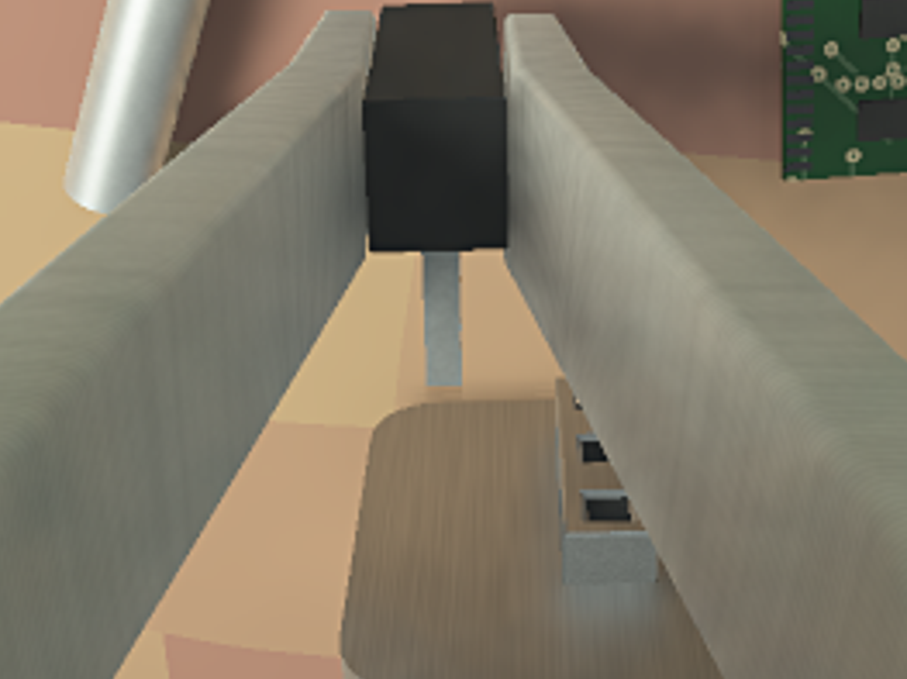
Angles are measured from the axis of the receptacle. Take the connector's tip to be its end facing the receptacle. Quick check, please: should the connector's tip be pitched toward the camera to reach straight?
No

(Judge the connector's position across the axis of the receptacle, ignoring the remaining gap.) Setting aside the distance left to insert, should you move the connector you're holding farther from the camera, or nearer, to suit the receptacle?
Farther

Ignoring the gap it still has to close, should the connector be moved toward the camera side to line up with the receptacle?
No

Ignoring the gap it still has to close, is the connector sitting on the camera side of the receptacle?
Yes

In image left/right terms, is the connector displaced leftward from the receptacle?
Yes

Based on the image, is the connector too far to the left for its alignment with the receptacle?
Yes

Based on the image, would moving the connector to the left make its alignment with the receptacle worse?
Yes
